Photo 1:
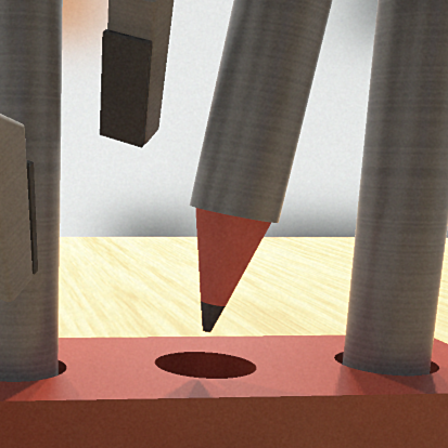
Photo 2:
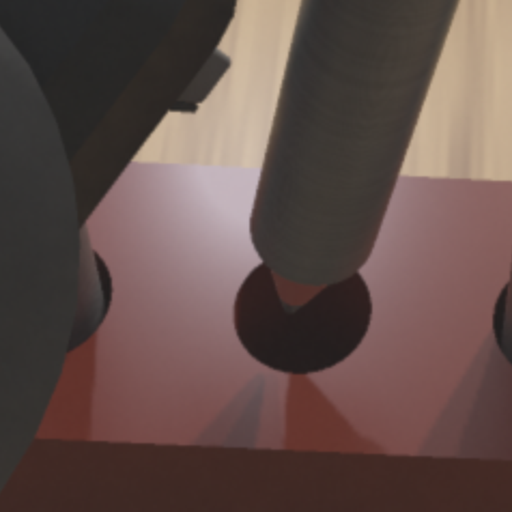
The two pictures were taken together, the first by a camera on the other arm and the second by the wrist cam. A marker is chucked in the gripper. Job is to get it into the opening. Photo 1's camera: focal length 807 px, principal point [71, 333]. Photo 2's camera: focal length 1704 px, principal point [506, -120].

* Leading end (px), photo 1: [206, 331]
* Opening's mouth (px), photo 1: [205, 364]
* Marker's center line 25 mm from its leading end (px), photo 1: [234, 208]
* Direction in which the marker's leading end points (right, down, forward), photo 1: [-0.18, 0.96, 0.22]
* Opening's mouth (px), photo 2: [302, 309]
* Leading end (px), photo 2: [289, 308]
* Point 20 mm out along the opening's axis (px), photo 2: [299, 241]
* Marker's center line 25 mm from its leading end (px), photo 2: [314, 223]
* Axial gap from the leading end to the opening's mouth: 8 mm
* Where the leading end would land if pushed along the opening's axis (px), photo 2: [291, 334]
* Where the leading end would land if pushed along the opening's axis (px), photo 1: [204, 369]

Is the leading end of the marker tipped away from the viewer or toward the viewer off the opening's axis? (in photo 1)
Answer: Toward

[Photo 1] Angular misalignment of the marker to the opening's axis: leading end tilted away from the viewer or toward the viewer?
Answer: Toward

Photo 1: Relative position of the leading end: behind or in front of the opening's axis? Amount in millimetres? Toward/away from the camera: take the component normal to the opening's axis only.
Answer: 4 mm in front

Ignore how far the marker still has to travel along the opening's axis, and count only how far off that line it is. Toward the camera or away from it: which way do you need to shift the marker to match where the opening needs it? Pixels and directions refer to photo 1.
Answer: Away

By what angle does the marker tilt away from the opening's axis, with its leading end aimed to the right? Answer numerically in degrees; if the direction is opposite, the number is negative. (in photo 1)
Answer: -9

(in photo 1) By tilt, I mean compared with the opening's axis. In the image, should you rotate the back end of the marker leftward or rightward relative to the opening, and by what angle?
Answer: Leftward, 9°

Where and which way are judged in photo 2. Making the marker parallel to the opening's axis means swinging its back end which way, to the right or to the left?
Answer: Left

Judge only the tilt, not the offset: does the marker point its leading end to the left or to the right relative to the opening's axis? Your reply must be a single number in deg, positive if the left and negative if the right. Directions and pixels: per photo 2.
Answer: 9

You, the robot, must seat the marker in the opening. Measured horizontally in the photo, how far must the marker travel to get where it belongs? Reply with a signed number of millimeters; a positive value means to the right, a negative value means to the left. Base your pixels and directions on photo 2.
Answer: +2 mm

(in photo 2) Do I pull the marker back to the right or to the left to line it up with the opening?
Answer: right
